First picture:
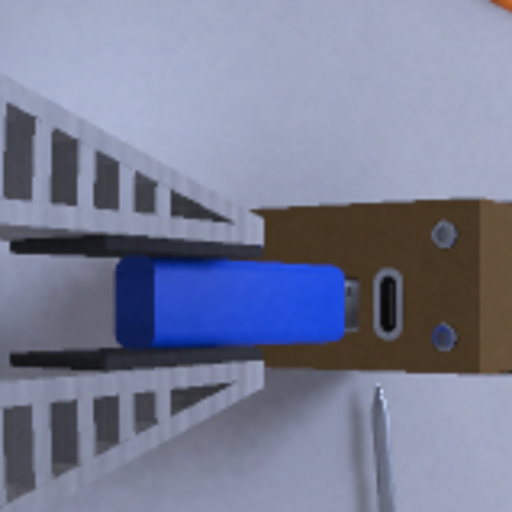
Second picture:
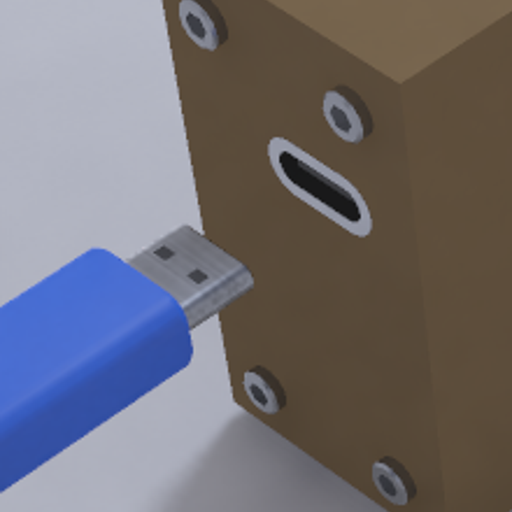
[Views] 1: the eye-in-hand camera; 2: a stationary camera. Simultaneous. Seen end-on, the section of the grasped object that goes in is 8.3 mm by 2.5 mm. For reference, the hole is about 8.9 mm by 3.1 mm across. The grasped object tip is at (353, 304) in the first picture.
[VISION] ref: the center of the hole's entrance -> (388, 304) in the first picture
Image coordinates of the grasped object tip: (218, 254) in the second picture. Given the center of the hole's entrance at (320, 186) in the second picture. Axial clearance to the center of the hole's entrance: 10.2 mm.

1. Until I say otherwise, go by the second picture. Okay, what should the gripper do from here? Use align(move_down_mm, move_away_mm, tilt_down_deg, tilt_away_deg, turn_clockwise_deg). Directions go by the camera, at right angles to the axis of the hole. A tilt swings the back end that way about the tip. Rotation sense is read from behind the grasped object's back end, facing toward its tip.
align(0.0, 0.0, 0, 0, 0)

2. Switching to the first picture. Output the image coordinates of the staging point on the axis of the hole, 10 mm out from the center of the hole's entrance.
(354, 304)

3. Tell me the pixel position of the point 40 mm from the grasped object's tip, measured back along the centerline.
(172, 302)

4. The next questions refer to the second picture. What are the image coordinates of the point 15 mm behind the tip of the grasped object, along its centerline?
(59, 360)

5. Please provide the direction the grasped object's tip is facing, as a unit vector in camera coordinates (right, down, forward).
[0.66, -0.58, 0.49]

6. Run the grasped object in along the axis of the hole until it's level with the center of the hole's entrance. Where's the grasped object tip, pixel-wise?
(320, 186)

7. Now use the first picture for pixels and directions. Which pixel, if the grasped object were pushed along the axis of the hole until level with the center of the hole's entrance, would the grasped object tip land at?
(388, 304)
